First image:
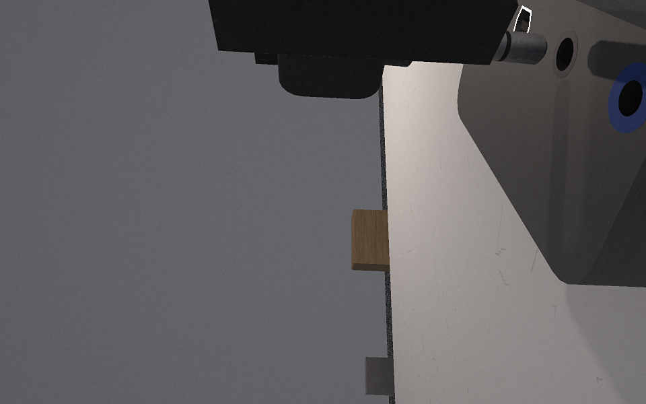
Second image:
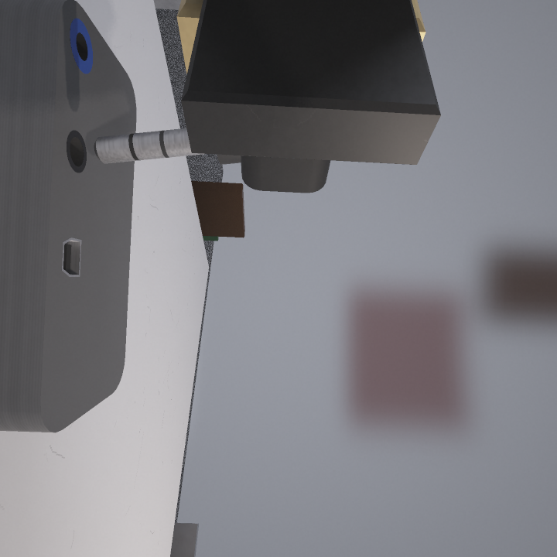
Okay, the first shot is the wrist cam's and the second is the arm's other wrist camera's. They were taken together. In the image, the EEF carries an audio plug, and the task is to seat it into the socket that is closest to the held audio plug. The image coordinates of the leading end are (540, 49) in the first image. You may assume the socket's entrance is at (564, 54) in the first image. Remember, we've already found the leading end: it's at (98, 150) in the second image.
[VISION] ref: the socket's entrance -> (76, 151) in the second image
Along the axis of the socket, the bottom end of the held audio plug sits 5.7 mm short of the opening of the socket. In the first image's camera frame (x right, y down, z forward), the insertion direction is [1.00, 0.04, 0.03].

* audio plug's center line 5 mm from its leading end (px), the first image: (519, 47)
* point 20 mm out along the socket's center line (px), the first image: (474, 49)
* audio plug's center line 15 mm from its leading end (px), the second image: (158, 144)
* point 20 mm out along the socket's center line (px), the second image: (157, 156)
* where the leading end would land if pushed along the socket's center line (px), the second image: (75, 149)
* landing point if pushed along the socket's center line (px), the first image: (566, 51)
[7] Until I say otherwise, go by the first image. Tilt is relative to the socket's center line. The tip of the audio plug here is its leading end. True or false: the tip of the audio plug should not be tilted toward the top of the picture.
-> False
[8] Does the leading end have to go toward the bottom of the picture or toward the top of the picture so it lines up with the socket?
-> down
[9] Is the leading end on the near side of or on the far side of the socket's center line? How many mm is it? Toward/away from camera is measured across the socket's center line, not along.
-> 1 mm to the near side
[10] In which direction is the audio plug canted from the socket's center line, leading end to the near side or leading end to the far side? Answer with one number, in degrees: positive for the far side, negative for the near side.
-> 8
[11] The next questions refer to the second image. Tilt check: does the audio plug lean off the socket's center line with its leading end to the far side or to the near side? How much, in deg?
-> 2 degrees to the far side
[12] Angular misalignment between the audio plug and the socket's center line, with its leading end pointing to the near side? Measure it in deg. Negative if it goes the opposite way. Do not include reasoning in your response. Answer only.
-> -2
